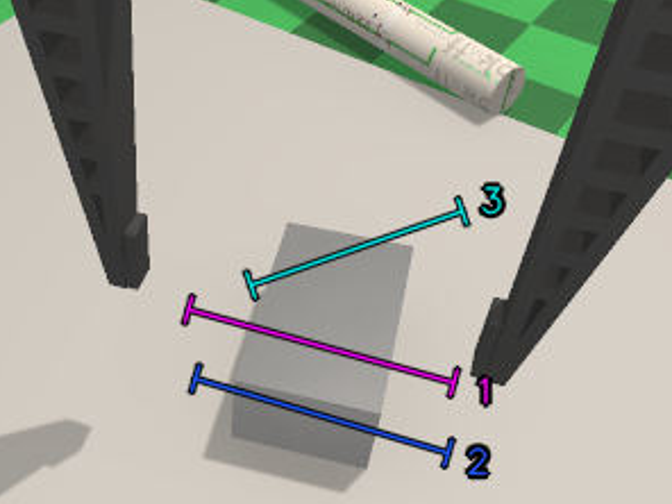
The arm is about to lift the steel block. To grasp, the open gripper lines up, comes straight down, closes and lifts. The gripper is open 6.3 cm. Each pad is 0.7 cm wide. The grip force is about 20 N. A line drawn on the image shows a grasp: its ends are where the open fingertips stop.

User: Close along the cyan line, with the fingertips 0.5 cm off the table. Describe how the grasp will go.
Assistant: A finger catches its edge, and pushes it aside.
